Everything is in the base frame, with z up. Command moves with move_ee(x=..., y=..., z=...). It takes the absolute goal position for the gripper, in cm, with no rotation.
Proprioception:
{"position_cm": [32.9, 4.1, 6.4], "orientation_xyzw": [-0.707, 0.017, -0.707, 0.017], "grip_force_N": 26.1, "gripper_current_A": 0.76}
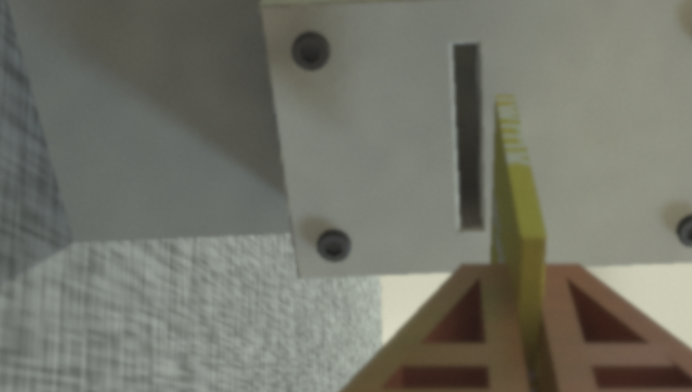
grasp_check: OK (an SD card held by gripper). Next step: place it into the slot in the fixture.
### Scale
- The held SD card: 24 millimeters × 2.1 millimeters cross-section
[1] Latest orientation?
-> [-0.707, 0.017, -0.707, 0.017]

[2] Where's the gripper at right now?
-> [32.9, 4.1, 6.4]
